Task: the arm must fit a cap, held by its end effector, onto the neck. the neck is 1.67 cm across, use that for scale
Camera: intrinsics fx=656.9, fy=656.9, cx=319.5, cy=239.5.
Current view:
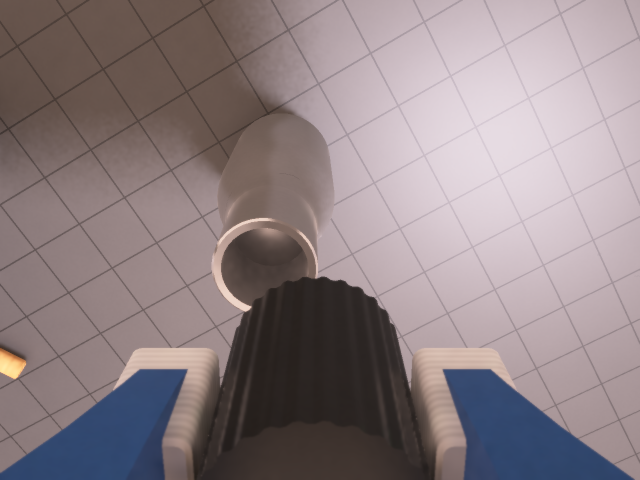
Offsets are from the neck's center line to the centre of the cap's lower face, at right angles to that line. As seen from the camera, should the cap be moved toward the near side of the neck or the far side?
near
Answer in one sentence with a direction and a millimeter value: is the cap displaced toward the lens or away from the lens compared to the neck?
It is displaced 3 mm away from the lens.
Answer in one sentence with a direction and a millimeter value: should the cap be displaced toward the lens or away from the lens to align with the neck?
It should be displaced 3 mm toward the lens.
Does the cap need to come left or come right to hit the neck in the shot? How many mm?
Left, 8 mm
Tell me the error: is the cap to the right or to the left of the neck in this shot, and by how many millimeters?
To the right, 8 millimeters
